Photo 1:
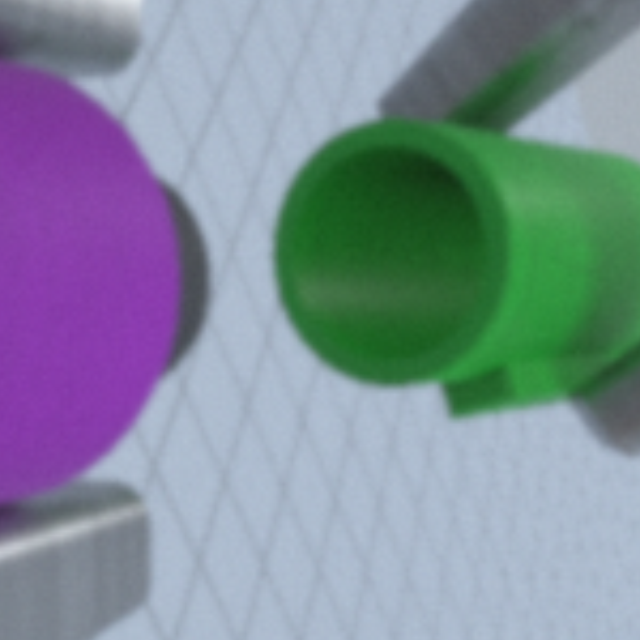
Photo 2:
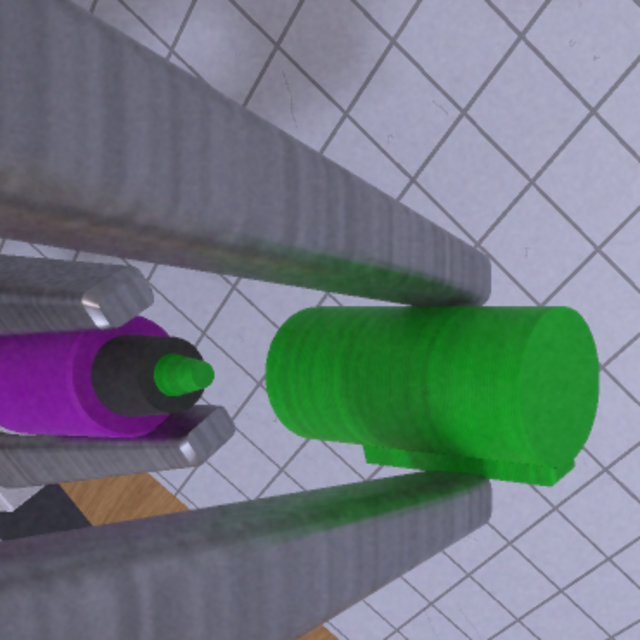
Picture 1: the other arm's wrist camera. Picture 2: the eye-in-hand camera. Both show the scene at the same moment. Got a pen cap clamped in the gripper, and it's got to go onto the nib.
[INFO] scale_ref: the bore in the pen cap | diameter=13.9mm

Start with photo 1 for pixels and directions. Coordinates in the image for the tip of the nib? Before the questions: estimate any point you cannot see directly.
[171, 277]
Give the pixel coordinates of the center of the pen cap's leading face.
[386, 252]
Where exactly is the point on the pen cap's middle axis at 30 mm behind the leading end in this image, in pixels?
[560, 257]
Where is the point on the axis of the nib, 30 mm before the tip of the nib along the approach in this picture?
[389, 273]
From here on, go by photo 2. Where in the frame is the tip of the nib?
[203, 374]
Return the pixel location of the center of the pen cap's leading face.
[318, 373]
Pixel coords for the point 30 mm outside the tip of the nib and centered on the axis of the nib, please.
[361, 372]
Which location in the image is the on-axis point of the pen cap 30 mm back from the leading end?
[509, 383]
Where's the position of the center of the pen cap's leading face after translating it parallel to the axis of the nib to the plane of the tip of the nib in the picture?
[189, 374]
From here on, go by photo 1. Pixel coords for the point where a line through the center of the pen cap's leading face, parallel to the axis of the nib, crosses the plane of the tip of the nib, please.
[203, 251]
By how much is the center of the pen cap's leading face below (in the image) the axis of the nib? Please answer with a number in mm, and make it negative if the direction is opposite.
-1.3
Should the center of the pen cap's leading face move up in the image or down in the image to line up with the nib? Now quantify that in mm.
Down, 1.3 mm
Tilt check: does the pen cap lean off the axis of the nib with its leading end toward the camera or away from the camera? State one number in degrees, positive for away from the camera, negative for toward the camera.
4
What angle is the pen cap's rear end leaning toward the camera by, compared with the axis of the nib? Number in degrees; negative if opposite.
4
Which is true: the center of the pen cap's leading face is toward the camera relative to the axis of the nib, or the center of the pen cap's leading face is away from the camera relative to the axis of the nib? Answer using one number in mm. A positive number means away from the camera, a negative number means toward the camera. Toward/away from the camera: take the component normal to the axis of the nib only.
-1.9
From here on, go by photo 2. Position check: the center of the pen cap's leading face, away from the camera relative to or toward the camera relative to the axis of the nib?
Toward
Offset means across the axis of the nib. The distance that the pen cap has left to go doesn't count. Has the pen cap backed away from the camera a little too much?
No
